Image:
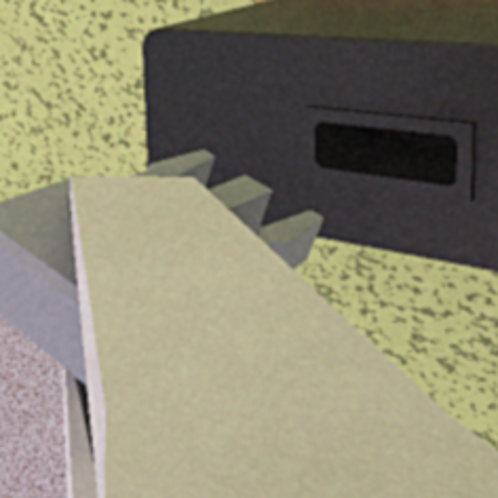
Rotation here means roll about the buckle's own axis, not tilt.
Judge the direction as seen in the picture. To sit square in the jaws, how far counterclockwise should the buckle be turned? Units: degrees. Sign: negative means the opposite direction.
12
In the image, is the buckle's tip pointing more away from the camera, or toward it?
away
